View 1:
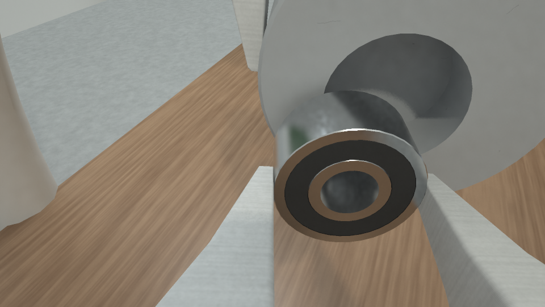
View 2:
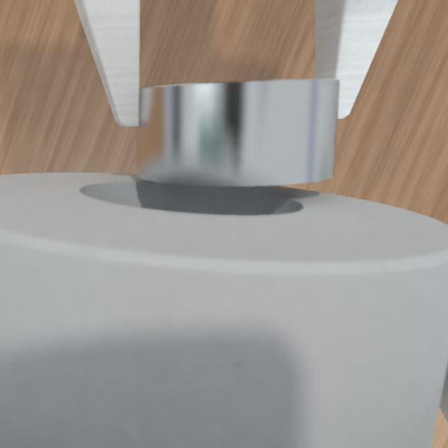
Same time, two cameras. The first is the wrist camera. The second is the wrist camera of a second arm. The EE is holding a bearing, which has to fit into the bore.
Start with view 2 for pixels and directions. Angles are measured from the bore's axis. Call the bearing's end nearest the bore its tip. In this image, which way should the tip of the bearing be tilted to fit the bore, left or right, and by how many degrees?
Left, 4 degrees

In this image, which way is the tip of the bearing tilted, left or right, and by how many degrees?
Right, 4 degrees

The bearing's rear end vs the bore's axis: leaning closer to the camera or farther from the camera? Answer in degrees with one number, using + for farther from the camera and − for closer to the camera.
-1

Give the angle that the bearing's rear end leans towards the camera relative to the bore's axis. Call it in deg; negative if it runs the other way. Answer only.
1

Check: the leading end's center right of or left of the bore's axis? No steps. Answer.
right

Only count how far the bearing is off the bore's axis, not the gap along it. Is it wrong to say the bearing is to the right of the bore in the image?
No

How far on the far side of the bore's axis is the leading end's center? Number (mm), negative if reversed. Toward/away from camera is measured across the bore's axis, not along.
21.6

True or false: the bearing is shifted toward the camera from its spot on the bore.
False
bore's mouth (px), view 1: (394, 104)
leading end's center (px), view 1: (339, 150)
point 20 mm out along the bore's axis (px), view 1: (406, 139)
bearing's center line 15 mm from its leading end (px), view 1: (346, 178)
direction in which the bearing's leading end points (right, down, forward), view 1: [0.00, -0.61, 0.80]
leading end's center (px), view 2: (230, 173)
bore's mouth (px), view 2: (187, 195)
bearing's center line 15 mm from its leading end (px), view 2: (232, 112)
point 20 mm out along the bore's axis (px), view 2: (195, 102)
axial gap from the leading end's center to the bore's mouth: 3.6 mm
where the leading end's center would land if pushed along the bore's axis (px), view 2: (229, 187)
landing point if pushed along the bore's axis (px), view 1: (339, 144)
